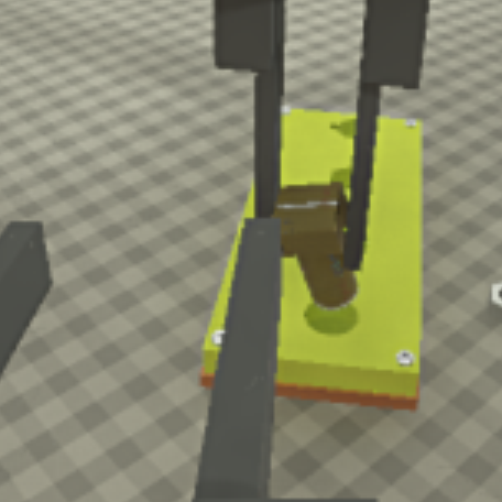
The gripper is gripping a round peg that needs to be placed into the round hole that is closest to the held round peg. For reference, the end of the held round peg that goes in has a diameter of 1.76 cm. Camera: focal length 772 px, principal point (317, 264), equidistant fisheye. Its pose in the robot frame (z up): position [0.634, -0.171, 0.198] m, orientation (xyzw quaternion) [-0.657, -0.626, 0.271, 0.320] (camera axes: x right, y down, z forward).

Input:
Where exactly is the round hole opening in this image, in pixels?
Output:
(331, 315)
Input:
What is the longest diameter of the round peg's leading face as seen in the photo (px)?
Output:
48 px
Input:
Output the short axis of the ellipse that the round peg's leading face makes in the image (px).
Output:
37 px
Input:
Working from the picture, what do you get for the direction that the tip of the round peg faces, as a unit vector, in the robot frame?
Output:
[-0.15, 0.28, -0.95]
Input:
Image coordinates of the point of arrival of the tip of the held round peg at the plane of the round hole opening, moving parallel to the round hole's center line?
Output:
(332, 317)
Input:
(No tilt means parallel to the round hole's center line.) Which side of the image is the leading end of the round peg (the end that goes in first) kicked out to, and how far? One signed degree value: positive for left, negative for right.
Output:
-15°
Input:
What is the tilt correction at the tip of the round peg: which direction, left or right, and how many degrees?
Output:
Left, 15°
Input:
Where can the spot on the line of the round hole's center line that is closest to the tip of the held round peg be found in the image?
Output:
(333, 288)
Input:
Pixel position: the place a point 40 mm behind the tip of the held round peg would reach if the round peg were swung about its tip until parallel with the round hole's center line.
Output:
(341, 200)
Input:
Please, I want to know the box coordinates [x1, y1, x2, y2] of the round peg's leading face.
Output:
[311, 271, 358, 309]
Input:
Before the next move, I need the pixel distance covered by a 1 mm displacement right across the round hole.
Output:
2.7
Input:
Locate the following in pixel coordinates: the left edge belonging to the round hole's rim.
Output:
(304, 313)
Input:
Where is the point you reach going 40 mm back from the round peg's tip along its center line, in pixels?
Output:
(308, 216)
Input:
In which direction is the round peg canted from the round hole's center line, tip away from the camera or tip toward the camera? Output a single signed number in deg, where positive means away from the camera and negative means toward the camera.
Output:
11
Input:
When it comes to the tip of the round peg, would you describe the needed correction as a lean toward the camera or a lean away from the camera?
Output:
Toward
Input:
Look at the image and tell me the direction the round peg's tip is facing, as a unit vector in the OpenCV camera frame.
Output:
[0.23, 0.62, 0.75]
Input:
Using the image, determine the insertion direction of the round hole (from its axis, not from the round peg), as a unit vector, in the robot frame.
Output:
[0.00, 0.00, -1.00]
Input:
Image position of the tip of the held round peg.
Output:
(334, 290)
